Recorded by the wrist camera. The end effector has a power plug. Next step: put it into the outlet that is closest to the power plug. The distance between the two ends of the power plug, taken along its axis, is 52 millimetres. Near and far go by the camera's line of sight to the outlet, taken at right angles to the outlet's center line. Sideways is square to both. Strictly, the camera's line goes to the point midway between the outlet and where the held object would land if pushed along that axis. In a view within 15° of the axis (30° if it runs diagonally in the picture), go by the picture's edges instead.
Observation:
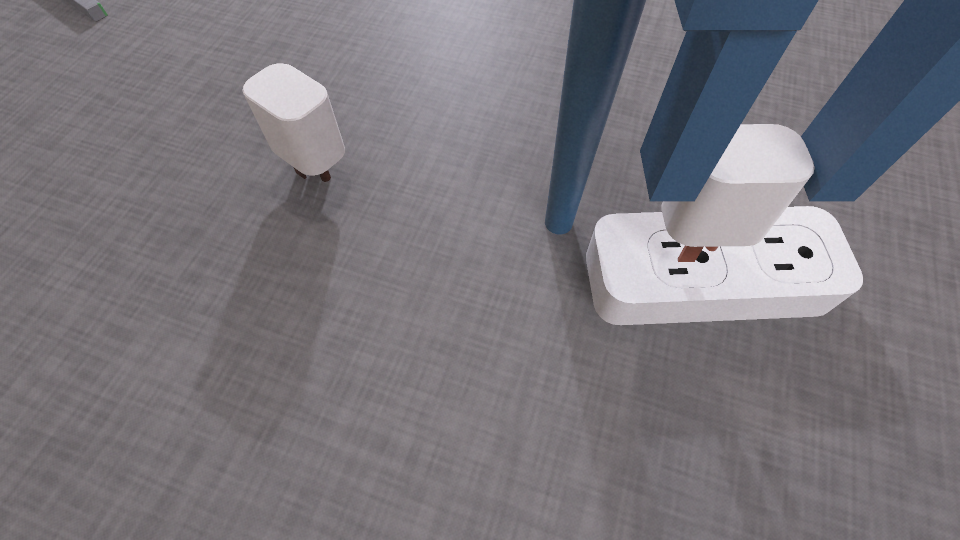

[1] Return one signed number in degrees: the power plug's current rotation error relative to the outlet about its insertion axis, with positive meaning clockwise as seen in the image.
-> 3
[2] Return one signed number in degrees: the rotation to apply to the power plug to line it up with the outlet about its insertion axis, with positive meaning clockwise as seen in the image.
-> -3
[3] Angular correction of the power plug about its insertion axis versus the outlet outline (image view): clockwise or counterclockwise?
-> counterclockwise
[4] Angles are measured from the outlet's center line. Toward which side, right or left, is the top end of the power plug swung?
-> left
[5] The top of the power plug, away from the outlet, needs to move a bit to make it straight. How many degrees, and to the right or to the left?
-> 2° to the right
